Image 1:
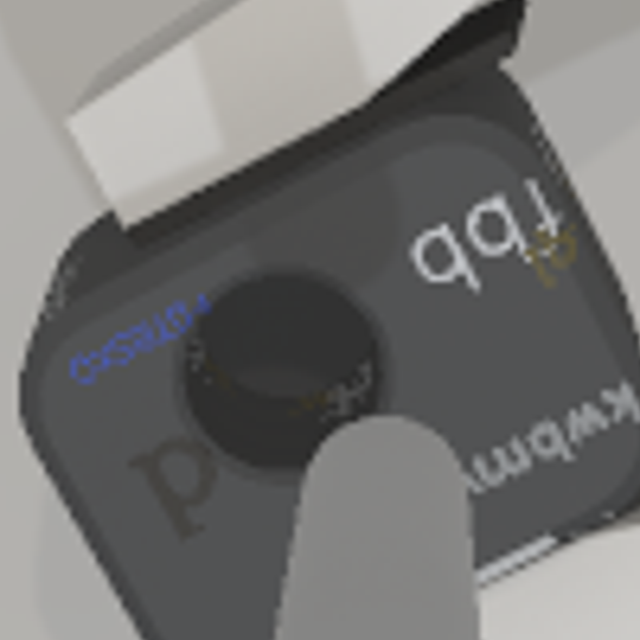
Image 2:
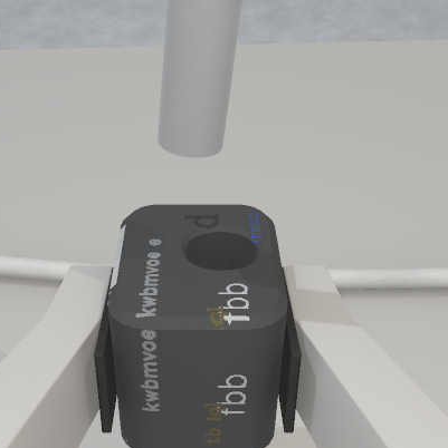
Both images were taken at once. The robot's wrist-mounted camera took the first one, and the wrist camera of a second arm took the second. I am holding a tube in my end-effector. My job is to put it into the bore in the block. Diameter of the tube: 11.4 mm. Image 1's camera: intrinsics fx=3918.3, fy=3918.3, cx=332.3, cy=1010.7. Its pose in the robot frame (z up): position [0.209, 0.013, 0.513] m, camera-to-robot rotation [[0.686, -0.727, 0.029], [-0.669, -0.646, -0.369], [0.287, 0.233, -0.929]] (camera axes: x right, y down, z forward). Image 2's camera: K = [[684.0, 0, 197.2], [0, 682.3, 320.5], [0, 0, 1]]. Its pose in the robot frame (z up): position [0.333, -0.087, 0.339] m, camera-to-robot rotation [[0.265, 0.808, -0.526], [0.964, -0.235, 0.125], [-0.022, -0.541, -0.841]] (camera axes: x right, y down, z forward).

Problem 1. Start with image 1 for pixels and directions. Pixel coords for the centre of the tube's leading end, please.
(385, 498)
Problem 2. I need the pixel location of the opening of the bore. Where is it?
(282, 376)
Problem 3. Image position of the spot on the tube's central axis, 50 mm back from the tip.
(379, 629)
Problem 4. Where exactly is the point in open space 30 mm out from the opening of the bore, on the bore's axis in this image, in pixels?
(275, 475)
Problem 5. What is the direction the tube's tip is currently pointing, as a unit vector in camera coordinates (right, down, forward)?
[0.02, -0.27, 0.96]
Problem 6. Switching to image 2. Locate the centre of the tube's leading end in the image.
(190, 142)
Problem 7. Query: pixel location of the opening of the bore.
(221, 247)
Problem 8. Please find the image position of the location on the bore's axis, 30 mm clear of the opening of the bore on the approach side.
(225, 102)
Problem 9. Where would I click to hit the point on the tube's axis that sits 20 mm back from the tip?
(202, 22)
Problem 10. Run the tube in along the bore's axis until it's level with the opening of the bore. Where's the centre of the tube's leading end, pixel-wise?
(191, 261)
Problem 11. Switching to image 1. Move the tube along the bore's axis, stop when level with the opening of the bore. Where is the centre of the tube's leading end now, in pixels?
(382, 415)
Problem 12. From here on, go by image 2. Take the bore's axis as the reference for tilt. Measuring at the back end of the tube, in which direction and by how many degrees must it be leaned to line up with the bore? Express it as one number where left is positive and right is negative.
+6°
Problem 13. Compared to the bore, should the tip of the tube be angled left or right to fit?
Right.
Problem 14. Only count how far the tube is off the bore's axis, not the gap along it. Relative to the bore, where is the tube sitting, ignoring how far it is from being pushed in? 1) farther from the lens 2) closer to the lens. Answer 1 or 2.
2
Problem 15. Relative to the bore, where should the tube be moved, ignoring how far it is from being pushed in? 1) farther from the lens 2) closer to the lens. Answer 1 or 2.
1
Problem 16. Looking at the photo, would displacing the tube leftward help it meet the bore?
No
